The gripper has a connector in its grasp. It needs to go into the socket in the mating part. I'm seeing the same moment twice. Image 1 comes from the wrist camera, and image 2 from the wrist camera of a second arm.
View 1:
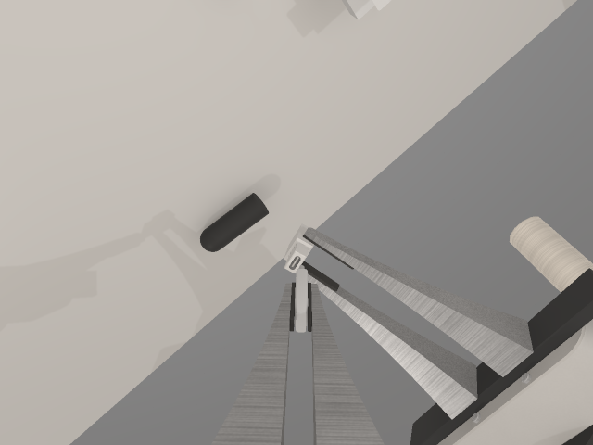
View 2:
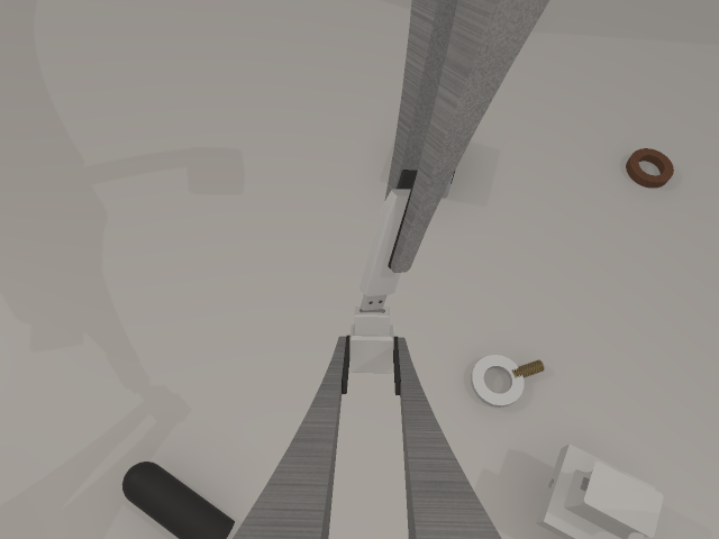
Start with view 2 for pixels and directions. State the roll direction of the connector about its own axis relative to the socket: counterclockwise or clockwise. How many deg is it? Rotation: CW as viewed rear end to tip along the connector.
27.6 degrees counterclockwise

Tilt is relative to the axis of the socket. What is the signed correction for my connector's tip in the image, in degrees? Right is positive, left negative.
12.8°

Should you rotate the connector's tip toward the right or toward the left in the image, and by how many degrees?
Toward the right, 12.8°

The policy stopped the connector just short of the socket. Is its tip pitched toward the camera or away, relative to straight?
Its tip is pitched away from the camera.

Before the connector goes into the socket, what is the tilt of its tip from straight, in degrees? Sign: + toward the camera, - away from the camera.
-3.8°

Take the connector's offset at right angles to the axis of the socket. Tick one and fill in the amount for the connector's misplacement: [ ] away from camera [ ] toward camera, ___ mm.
Toward camera, 4.7 mm

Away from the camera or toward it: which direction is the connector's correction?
Away from the camera.
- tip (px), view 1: (301, 273)
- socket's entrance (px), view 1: (294, 263)
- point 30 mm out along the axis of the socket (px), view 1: (281, 302)
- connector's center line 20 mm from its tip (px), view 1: (301, 293)
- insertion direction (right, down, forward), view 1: [0.18, -0.48, 0.86]
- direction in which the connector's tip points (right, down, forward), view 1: [0.02, -0.34, 0.94]
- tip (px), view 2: (371, 307)
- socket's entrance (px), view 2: (372, 310)
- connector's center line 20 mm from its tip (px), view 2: (386, 257)
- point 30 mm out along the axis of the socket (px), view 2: (373, 230)
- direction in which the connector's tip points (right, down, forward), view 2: [-0.22, 0.81, 0.54]
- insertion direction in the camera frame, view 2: [0.00, 0.87, 0.49]
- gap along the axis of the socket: 4.2 mm
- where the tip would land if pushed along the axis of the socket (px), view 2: (371, 318)
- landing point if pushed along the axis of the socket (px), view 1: (303, 268)

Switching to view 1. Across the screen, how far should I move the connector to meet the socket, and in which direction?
4.5 mm to the left

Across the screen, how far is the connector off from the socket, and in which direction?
4.5 mm to the right
